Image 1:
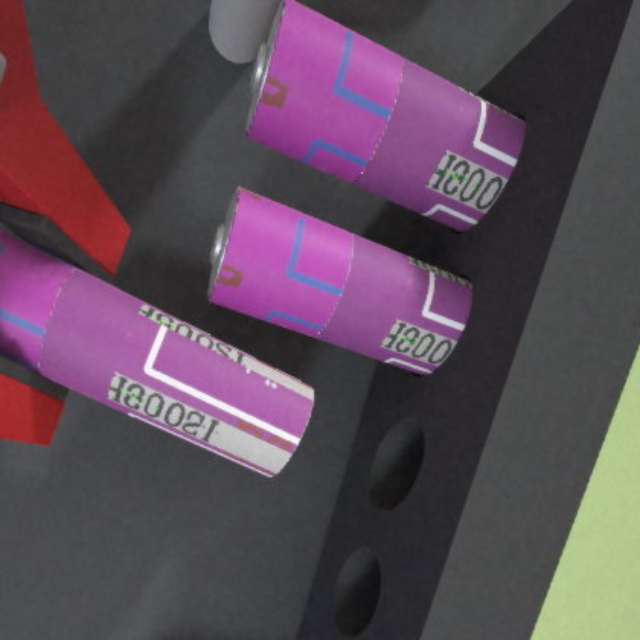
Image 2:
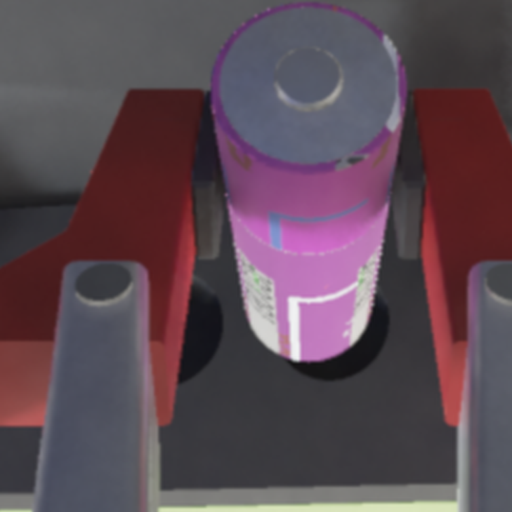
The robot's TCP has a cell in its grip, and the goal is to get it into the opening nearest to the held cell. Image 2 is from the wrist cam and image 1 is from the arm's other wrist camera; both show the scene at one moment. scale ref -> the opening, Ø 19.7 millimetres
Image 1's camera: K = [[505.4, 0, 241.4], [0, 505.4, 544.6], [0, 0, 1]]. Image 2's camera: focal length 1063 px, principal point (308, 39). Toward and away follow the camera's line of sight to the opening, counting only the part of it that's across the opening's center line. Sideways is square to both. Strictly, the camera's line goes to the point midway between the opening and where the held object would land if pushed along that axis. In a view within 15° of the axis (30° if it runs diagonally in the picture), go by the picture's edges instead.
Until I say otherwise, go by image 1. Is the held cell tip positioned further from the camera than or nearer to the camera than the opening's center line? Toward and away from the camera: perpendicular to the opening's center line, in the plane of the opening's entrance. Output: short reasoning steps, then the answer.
Image 1: tip at (290, 433), opening at (394, 465)
Image 2: tip at (308, 297), opening at (330, 320)
Let g be the gap along the axis, d the offset away from image 1's camera, and s the offset downward in image 1
s ≈ -0.4 mm
In image 1 it looks 20.1 mm out along the axis: 0.88 g + 0.48 d = 20.1
In image 2 it looks 4.3 mm out along the axis: 0.29 g + 0.82 d + 0.49 s = 4.3
Solving: g = 24.6 mm, d = -3.2 mm
So: nearer

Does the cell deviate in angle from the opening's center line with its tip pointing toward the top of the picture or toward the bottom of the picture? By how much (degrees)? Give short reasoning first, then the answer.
Tip at (290, 433)
50 mm back along its center line: (24, 306)
If it were straight, that would be at (10, 352)
The difference has a component of 48.9 px toward the top of the picture
At about 6.37 px/mm, that's 48.9 / 6.37 = 7.7 mm
Its back end leans asin(7.7 / 50) = 9° that way, so its tip points toward the bottom of the picture
So: 9° down
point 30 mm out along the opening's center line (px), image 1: (259, 426)
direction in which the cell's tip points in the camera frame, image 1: [0.90, 0.36, 0.25]
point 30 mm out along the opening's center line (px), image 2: (301, 264)
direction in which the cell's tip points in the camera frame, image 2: [0.00, 0.52, 0.86]
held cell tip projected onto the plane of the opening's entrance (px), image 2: (331, 339)
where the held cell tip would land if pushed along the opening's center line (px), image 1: (402, 465)
